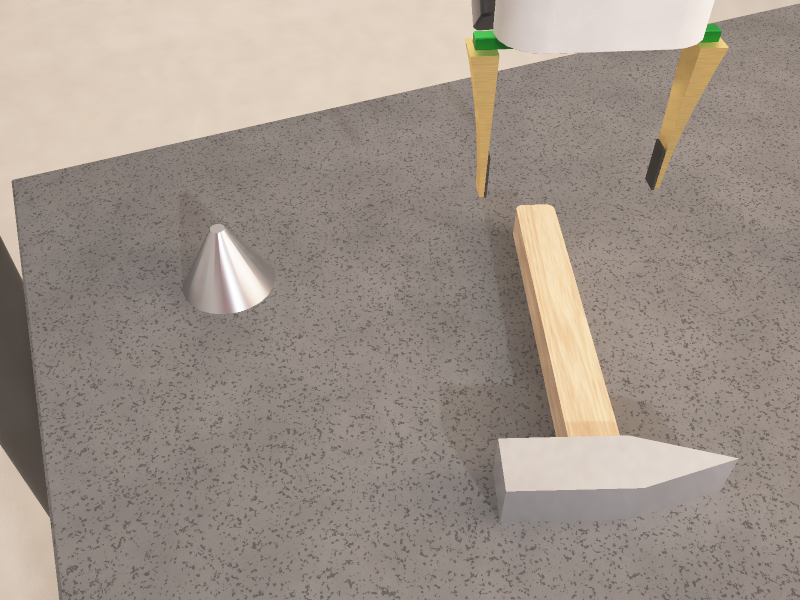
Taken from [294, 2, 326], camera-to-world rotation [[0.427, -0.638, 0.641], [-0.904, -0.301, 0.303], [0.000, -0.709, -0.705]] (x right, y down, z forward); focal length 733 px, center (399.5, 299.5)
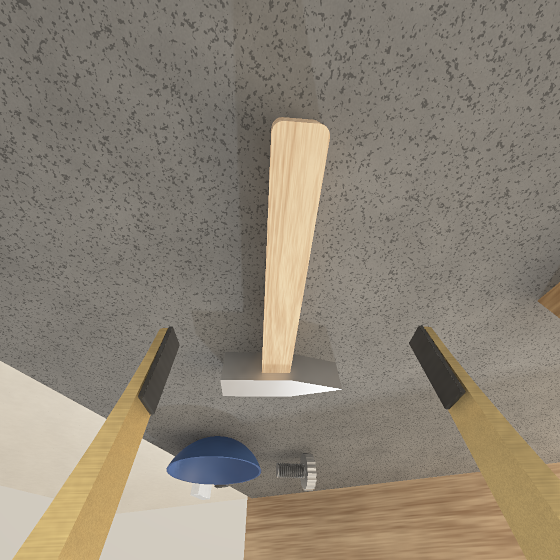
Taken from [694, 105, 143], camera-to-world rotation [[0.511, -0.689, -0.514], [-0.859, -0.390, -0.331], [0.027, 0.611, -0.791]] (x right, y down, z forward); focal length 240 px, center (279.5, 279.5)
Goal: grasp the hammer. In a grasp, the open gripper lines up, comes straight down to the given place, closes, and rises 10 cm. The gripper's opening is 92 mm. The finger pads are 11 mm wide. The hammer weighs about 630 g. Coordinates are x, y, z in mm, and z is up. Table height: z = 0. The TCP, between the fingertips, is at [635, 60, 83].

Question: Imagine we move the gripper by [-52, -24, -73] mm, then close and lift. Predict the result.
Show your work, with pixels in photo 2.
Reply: Open fingertips: [218, 307] and [337, 307]
Their height above the table: 9 mm
Way in: clear.
The fingers overlap it by 12 mm from their tips.
Width at the pads: 25 mm
Once gripped, the pads press on it head-on.
Weight: about 630 g
Center of mass: [271, 367], 75 mm horizontally from the middle of where it's gripped
That's more twist than the pads can resist.
Answer: It swings in the fingers, since they grip too far from its center of mass.

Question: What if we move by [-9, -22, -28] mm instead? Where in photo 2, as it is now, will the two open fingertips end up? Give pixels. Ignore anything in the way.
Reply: [230, 315] and [402, 315]

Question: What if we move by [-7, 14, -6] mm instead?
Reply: [140, 323] and [369, 322]

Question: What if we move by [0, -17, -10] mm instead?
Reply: [221, 329] and [427, 328]

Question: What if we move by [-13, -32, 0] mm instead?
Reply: [238, 373] and [437, 371]

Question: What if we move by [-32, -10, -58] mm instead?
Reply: [204, 298] and [343, 298]

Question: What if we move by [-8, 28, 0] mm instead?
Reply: [93, 324] and [345, 323]

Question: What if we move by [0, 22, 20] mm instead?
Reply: [74, 368] and [394, 364]
